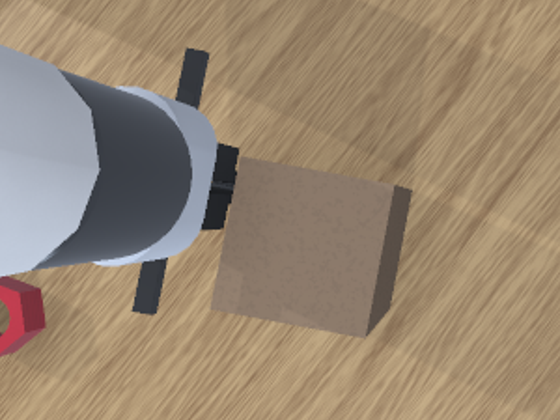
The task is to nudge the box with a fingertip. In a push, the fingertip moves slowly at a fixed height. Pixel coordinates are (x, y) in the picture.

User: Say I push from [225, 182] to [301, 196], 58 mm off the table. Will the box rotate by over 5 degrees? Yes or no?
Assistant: Yes
